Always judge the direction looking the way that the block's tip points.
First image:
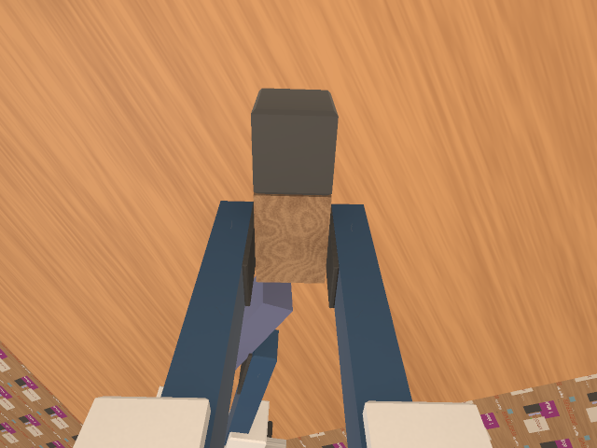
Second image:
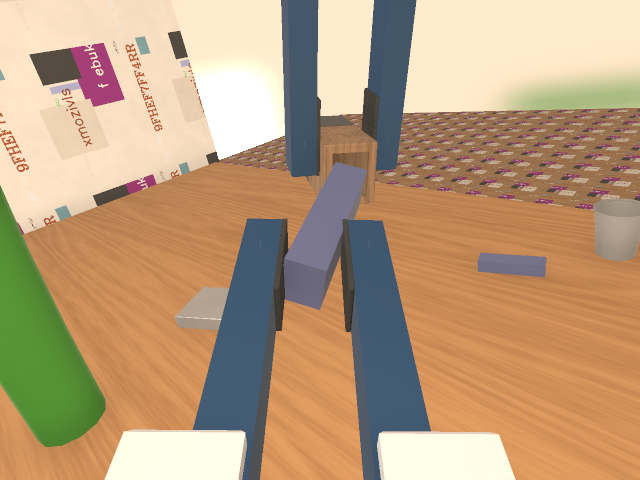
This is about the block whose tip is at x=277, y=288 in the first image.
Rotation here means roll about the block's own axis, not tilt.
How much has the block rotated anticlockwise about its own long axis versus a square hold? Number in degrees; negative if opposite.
-6
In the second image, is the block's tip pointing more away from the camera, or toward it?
Away
